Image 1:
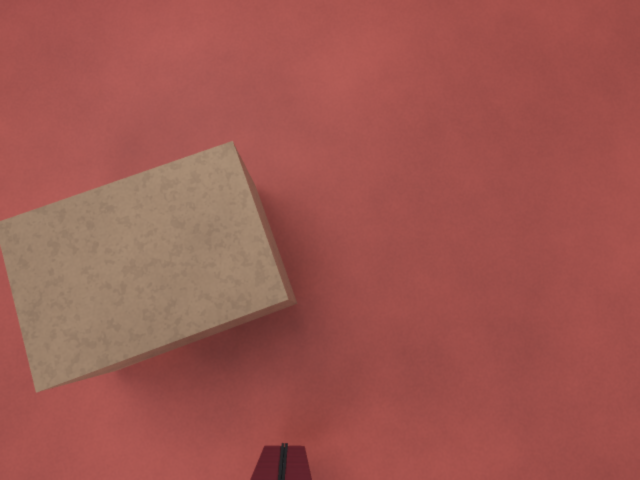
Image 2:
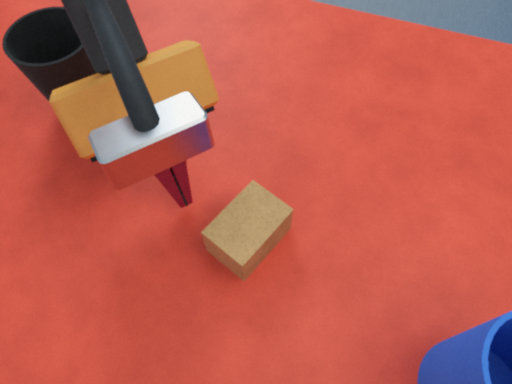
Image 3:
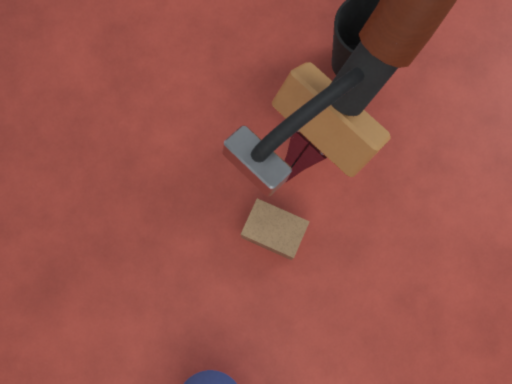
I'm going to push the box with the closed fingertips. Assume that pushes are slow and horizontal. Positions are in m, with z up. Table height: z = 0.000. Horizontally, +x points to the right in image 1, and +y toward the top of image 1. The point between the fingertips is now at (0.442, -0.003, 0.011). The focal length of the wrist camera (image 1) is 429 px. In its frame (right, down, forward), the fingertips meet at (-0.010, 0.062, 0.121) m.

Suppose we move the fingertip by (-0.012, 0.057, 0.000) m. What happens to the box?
It slides, and turns counterclockwise by about 30° (seen from above).
